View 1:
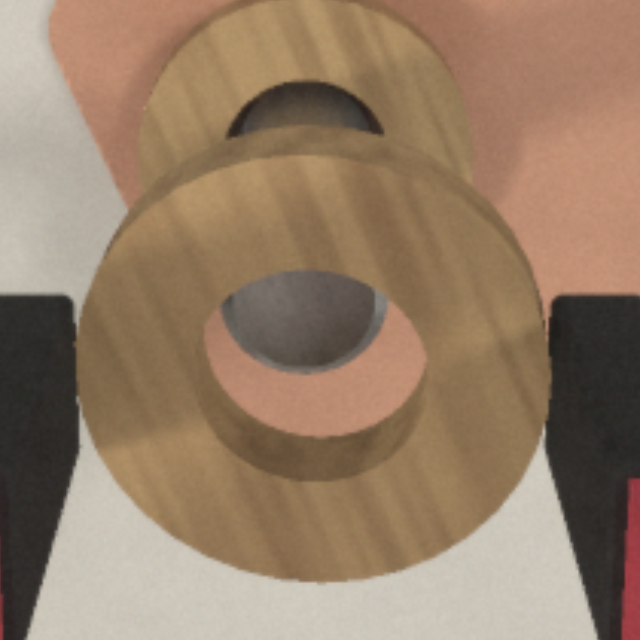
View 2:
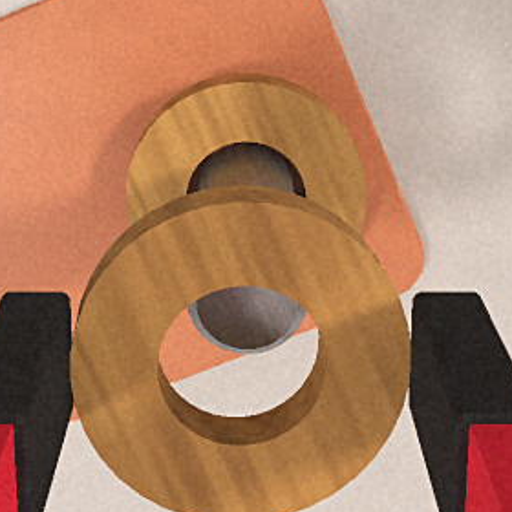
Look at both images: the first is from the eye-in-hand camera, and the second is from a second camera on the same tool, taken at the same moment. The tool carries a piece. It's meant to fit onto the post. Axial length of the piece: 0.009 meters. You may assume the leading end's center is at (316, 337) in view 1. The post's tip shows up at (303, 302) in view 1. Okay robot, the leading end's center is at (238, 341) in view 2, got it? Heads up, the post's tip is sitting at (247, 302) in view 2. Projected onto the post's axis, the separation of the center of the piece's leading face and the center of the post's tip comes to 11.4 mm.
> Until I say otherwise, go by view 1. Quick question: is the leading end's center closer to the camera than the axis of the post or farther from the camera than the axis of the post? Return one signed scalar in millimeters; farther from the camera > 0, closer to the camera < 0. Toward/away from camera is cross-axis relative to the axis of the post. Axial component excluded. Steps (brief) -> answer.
View 1: leading end at (316, 337), post at (303, 302)
View 2: leading end at (238, 341), post at (247, 302)
Let g be the gap along the axis, d the offset away from view 1's camera, and s the offset to the right in view 1
s ≈ 1.4 mm
In view 1 it looks 3.6 mm out along the axis: 0.41 g + 0.91 d - 0.01 s = 3.6
In view 2 it looks 5.8 mm out along the axis: 0.42 g - 0.91 d - 0.01 s = 5.8
Solving: g = 11.4 mm, d = -1.1 mm
Answer: -1.1

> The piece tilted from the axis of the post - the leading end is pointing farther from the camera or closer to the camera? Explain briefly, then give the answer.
If it were straight, the piece would be seen about 26° from end-on
It's seen about 29° from end-on
Its rear end leans 29 - 26 = 3° farther from the camera, so its leading end points closer to the camera
Answer: closer

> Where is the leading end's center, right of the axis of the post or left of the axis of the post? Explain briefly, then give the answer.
Leading end at (316, 337), post at (303, 302)
Gap along the axis ≈ 11.4 mm
Pushed straight on, it lands at (316, 293)
Its miss has a component of 12.0 px right
Scale that way ≈ 8.69 px/mm
Offset = 12.0 / 8.69 = 1.4 mm
Answer: right

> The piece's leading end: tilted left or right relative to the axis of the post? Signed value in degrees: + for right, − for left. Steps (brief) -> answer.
Leading end at (316, 337)
10 mm back along its center line: (309, 384)
If it were straight, that would be at (316, 380)
The difference has a component of 7.1 px left
At about 9.83 px/mm, that's 7.1 / 9.83 = 0.7 mm
Its rear end leans asin(0.7 / 10) = 4° that way, so its leading end points right
Answer: 4
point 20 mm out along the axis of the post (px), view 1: (302, 384)
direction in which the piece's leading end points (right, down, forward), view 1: [0.07, -0.28, 0.96]
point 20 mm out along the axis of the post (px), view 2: (248, 361)
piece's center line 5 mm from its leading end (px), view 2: (240, 355)
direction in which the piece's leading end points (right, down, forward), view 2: [-0.07, -0.18, 0.98]
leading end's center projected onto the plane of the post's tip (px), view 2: (238, 309)

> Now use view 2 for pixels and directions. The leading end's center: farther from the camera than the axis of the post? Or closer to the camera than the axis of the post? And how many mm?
farther, 1.1 mm
